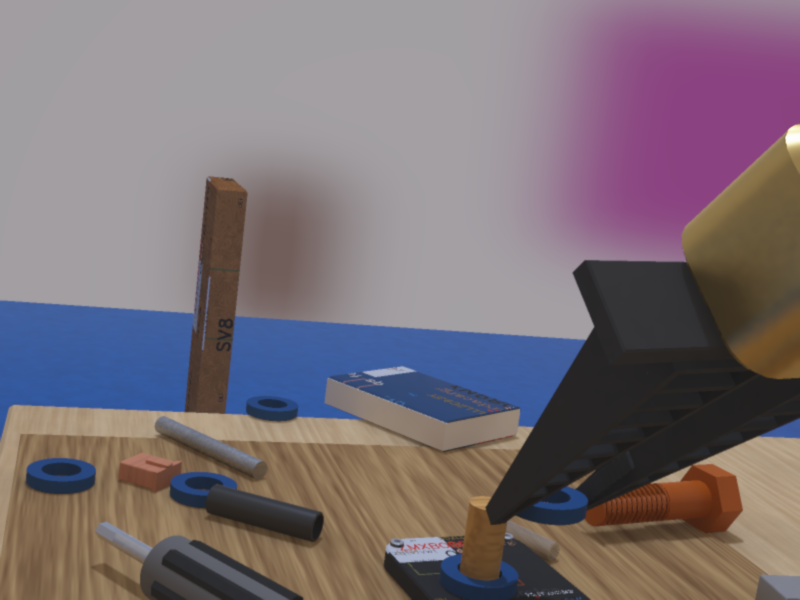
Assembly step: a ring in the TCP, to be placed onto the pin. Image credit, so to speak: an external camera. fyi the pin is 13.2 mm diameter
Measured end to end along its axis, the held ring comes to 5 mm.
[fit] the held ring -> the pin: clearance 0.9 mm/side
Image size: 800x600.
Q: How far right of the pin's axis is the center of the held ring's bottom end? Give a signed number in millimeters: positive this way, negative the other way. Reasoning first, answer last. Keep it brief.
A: Leading end at (545, 510), pin at (489, 503)
Gap along the axis ≈ 3.1 mm
Pushed straight on, it lands at (543, 519)
Its miss has a component of 56.0 px right
Scale that way ≈ 3.12 px/mm
Offset = 56.0 / 3.12 = 17.9 mm
Answer: 17.9

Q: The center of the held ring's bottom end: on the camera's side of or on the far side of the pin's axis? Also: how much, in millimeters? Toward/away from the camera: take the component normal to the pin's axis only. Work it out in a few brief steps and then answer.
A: Leading end at (545, 510), pin at (489, 503)
Gap along the axis ≈ 3.1 mm
Pushed straight on, it lands at (543, 519)
Its miss has a component of 5.9 px towards the camera
Scale that way ≈ 1.08 px/mm
Offset = 5.9 / 1.08 = 5.5 mm
Answer: camera's side, 5.5 mm

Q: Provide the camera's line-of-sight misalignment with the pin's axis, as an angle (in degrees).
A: 70 deg
